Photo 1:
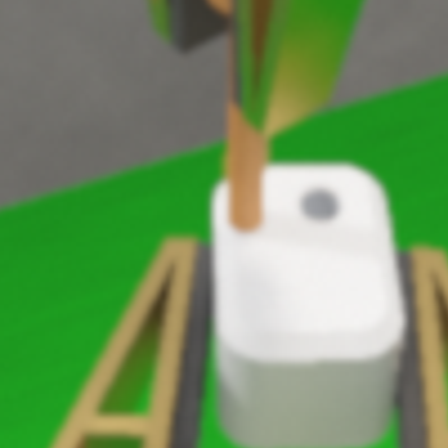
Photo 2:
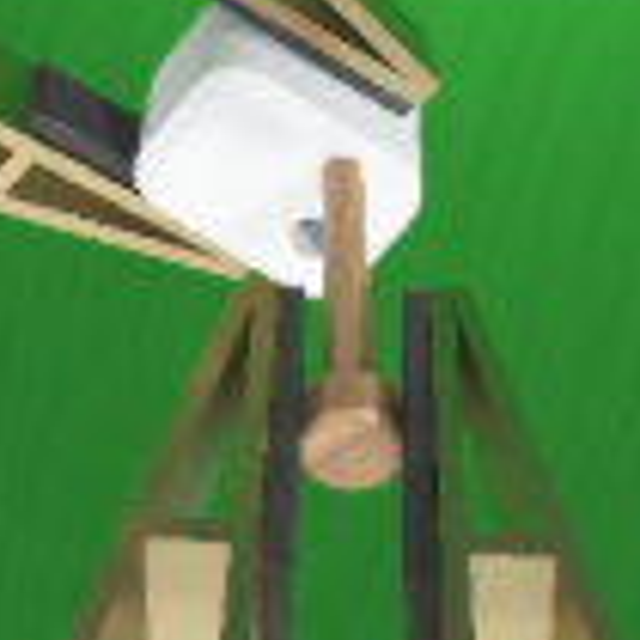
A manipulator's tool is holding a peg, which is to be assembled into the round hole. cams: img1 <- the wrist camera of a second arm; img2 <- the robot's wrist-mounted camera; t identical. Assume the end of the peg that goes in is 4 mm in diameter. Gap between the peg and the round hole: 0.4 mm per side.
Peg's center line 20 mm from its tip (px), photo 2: (347, 322)
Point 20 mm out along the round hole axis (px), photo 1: (328, 62)

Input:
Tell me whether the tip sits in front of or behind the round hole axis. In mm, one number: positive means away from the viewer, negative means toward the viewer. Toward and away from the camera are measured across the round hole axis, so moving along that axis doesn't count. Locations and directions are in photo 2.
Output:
-8.3

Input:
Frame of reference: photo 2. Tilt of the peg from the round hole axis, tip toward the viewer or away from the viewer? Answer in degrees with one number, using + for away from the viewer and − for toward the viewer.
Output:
-2
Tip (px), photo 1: (245, 219)
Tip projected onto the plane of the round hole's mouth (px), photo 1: (245, 221)
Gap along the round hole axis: 0.3 mm
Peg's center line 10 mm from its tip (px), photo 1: (246, 147)

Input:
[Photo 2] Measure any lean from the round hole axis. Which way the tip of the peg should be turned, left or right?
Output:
It should be turned to the right.

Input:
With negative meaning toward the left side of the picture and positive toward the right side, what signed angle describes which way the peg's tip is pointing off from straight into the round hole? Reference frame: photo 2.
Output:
-2°
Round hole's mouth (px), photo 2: (312, 240)
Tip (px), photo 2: (342, 171)
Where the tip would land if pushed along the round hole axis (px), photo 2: (342, 170)
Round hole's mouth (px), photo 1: (321, 202)
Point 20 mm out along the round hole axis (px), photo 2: (304, 390)
